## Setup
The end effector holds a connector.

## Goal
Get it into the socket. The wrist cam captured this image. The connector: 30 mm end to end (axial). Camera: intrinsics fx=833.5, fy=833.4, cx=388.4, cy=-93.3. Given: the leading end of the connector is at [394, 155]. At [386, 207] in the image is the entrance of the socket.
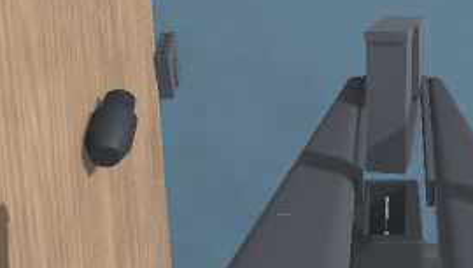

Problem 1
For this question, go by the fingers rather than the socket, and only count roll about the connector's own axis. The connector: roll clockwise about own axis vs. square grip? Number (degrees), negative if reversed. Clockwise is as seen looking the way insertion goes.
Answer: 8
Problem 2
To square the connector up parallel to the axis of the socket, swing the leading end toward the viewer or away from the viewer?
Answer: away
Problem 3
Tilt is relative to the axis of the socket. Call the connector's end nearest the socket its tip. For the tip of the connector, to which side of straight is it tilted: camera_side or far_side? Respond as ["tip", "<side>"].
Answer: ["tip", "camera_side"]
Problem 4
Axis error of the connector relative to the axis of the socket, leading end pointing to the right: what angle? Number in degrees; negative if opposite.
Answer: 0
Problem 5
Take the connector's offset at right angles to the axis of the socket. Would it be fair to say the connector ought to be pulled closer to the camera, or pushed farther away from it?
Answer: pulled
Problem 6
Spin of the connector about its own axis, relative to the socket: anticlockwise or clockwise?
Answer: clockwise
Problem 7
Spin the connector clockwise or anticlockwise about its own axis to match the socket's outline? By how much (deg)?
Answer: 8° anticlockwise
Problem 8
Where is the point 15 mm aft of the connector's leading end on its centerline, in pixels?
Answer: [395, 88]
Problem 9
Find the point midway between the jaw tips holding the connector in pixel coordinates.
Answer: [395, 86]
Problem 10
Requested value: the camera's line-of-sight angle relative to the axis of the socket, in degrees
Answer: 67
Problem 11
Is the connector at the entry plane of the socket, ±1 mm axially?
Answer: no
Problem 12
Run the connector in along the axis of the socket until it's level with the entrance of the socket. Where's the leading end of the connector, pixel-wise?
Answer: [394, 201]
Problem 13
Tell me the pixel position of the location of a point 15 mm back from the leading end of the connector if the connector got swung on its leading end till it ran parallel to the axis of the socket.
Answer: [395, 89]
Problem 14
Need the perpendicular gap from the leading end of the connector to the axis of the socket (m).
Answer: 0.0036
